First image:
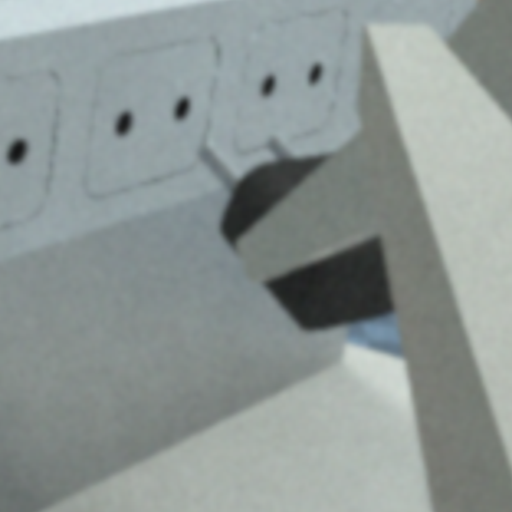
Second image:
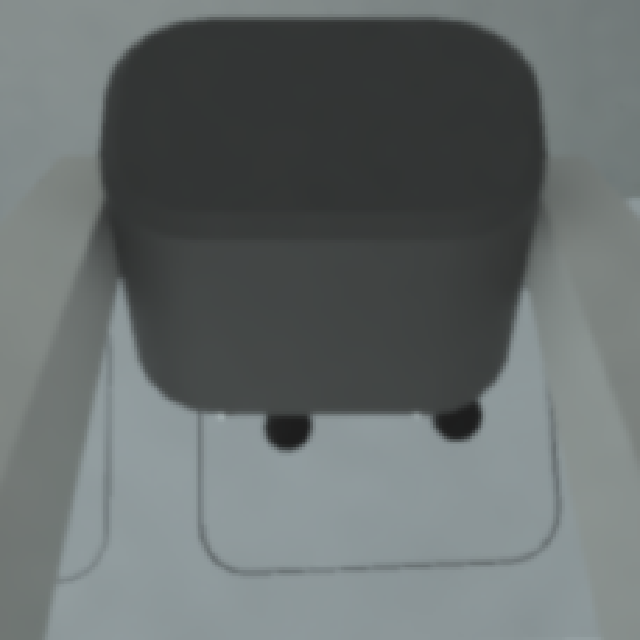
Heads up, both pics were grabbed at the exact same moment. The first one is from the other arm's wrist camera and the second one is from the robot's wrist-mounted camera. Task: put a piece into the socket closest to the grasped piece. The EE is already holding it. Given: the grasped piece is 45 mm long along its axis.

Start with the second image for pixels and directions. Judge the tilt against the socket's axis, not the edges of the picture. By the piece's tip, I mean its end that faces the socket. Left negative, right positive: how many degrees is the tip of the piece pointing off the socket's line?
-10°

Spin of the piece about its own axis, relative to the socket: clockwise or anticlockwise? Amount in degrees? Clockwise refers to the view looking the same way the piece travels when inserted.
0 degrees

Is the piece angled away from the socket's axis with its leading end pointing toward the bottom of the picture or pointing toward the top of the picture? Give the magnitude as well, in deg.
down, 18 degrees

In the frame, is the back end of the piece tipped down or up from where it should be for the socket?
up

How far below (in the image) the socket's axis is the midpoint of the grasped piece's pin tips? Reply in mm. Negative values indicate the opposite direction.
1.5
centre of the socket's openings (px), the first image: (153, 116)
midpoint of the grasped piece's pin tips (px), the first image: (240, 143)
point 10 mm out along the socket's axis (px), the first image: (189, 131)
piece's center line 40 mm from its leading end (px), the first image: (357, 272)
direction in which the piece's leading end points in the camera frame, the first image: [-0.54, -0.60, 0.60]
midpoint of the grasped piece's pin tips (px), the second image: (322, 399)
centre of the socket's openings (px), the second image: (371, 421)
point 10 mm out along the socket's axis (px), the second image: (356, 405)
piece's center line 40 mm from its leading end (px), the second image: (322, 150)
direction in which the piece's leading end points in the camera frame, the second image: [0.00, 0.57, 0.82]
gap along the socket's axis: 22.7 mm
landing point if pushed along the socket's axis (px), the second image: (361, 435)
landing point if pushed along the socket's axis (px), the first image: (158, 108)

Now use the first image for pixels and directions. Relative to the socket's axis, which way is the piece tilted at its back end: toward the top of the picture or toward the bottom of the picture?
down

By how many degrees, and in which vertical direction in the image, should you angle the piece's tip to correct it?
20° down
